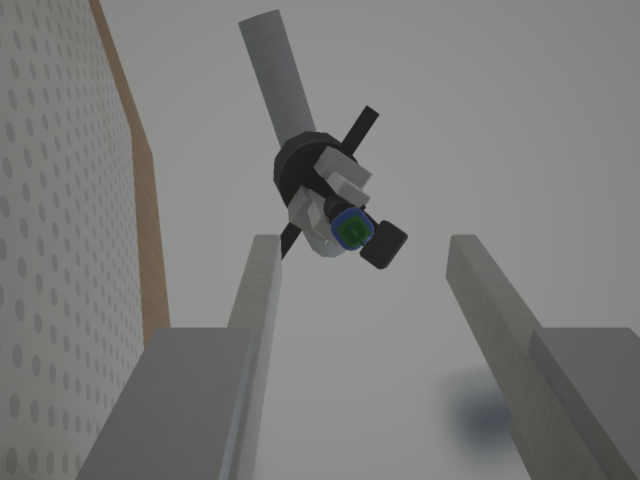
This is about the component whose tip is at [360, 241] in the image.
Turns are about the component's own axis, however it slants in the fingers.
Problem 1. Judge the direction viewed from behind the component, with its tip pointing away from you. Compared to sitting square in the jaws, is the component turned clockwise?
No
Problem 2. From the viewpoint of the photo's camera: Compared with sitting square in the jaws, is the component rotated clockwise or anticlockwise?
Clockwise
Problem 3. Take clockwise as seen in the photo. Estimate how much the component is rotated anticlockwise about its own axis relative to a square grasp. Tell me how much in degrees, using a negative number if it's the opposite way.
-19
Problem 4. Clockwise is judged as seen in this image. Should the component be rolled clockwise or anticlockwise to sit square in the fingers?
Anticlockwise
